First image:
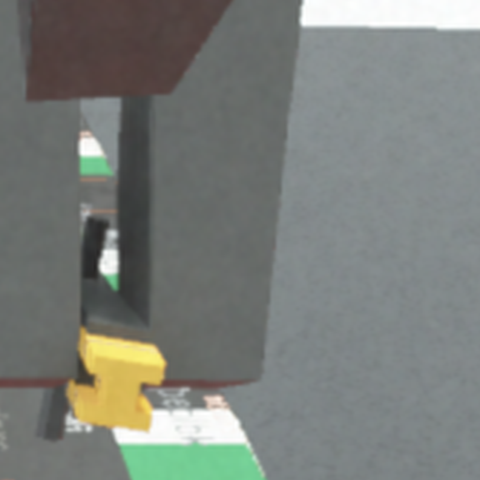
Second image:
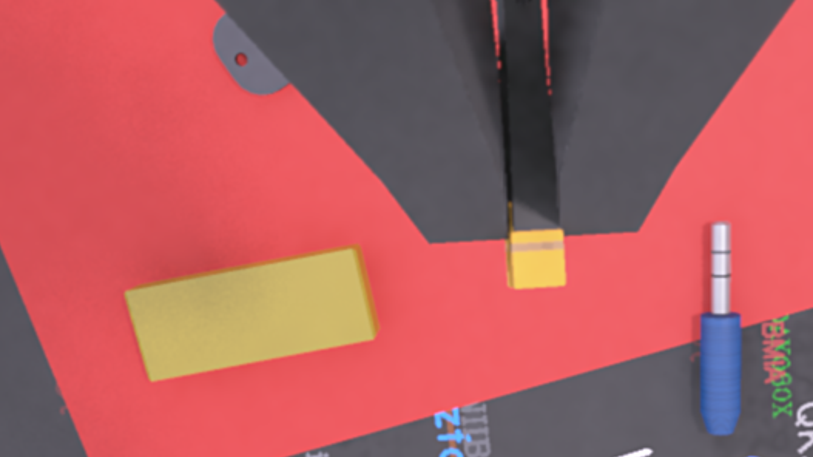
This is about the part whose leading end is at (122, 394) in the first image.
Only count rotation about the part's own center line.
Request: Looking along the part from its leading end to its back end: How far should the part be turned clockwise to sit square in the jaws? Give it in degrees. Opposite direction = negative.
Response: -9.0

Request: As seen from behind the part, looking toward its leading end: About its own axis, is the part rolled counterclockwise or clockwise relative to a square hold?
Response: counterclockwise

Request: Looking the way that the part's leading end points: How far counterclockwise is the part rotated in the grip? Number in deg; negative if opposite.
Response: 9.0
